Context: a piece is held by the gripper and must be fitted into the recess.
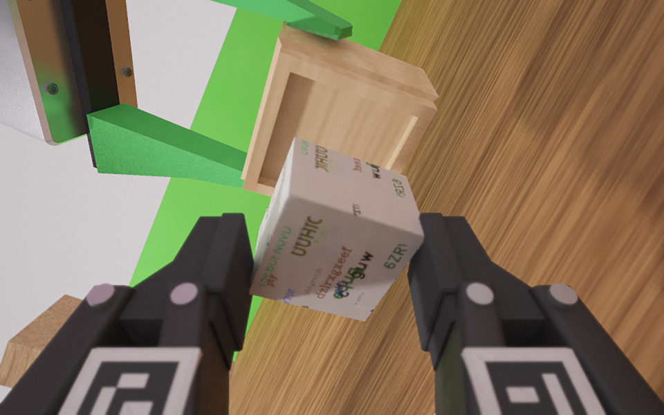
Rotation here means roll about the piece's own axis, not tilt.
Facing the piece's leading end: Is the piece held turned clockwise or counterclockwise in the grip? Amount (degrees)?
22 deg counterclockwise

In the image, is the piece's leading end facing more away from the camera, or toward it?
away

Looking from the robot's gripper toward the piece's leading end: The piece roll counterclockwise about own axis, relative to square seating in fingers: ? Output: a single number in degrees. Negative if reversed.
-22
